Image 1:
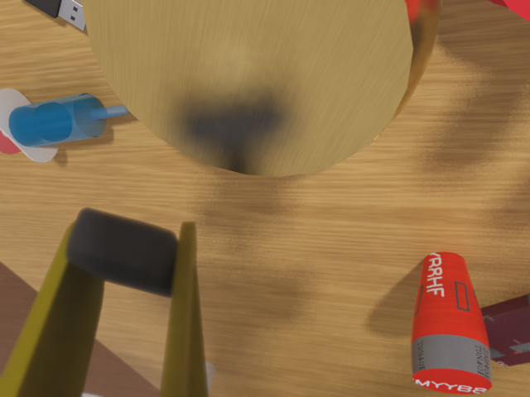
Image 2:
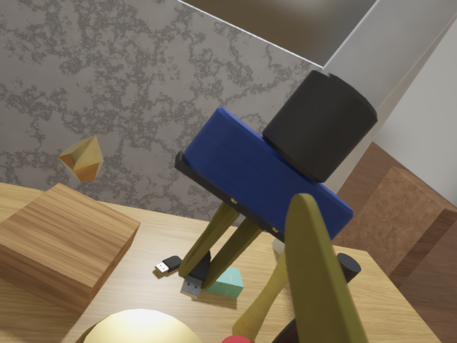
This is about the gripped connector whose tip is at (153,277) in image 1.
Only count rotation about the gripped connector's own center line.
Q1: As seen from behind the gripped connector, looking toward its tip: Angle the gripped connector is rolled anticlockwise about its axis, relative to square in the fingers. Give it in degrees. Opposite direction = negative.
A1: -15
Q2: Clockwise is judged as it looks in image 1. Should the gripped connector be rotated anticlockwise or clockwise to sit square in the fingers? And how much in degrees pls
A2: Anticlockwise, 15°
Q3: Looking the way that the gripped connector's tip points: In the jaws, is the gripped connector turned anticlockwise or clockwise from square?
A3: Clockwise
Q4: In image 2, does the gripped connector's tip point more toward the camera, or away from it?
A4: Toward
